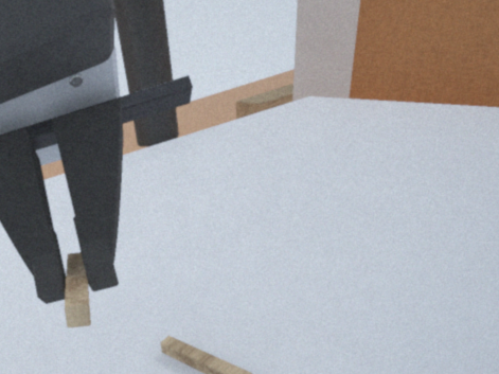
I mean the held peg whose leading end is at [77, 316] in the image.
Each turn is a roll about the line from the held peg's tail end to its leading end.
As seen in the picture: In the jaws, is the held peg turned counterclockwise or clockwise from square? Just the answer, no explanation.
clockwise
